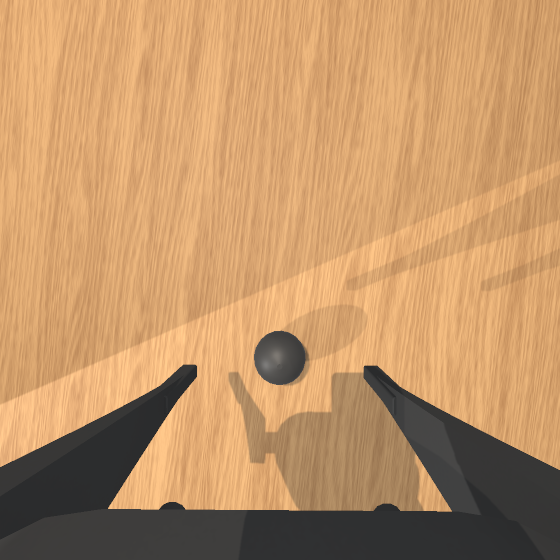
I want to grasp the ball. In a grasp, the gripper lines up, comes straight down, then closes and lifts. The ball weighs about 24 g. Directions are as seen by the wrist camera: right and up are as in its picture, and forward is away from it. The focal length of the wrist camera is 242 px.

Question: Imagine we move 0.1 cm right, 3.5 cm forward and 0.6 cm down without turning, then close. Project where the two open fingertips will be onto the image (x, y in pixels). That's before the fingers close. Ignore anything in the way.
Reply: (213, 361) and (348, 362)

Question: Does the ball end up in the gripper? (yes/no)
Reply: no
